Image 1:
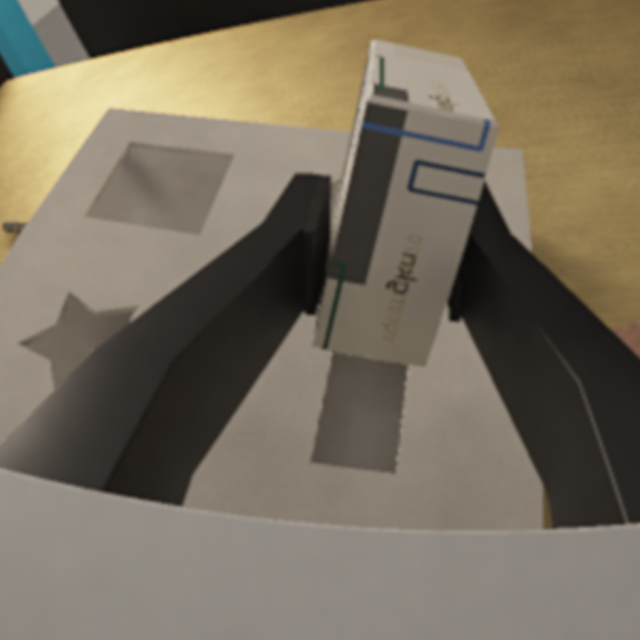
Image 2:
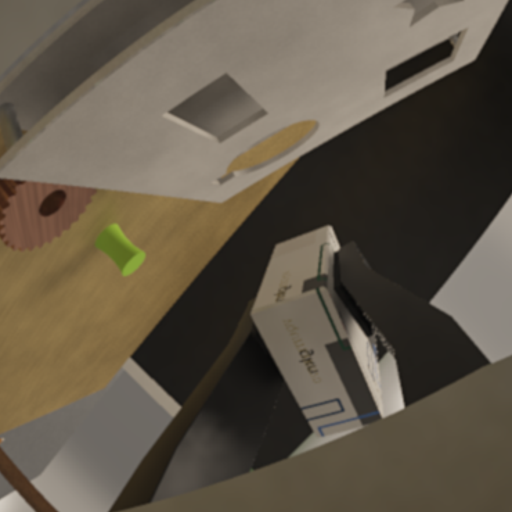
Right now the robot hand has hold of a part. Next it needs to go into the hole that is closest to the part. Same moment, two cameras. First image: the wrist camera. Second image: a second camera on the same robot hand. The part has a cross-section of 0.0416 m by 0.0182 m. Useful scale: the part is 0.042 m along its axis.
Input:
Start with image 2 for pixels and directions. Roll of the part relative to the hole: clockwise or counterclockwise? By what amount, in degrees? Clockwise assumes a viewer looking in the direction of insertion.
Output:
Counterclockwise, 3°
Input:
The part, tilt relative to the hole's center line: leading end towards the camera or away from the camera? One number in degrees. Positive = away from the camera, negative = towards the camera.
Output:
-20
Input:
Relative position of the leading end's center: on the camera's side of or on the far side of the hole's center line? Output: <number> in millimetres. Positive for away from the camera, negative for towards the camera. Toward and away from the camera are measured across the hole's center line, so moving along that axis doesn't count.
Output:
-7.9
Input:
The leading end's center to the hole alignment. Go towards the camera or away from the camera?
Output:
Away
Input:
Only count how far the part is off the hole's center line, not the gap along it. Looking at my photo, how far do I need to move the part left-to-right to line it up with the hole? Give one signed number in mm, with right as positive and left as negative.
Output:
+1.6 mm
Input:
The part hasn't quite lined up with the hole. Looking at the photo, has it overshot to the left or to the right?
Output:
It has overshot to the left.
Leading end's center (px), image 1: (370, 292)
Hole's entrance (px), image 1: (365, 391)
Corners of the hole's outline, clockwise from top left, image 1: (338, 318), (412, 327), (396, 473), (309, 462)
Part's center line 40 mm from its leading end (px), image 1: (422, 84)
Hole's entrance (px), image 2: (222, 113)
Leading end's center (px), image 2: (295, 261)
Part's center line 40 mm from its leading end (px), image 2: (348, 377)
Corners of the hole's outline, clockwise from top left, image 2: (161, 115), (226, 72), (268, 113), (219, 143)
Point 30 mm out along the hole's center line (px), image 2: (270, 202)
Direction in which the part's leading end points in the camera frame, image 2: [-0.40, -0.87, -0.28]
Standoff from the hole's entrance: 48.1 mm
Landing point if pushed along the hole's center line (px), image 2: (212, 107)
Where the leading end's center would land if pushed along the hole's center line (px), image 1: (360, 418)
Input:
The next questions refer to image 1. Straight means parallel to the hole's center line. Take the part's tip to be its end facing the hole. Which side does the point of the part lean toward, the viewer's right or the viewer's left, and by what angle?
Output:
The viewer's left, 9°
